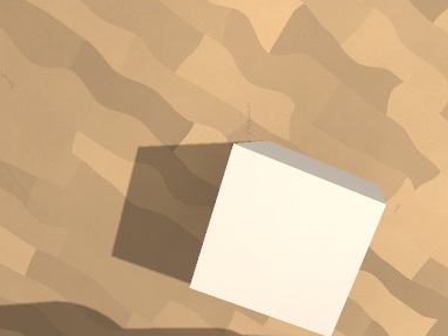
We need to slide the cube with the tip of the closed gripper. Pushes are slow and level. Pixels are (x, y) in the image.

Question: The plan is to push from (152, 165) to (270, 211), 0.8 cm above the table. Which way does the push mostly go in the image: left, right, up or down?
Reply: right

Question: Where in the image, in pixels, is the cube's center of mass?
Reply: (296, 229)

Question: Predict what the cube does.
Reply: It slides along with almost no turn.
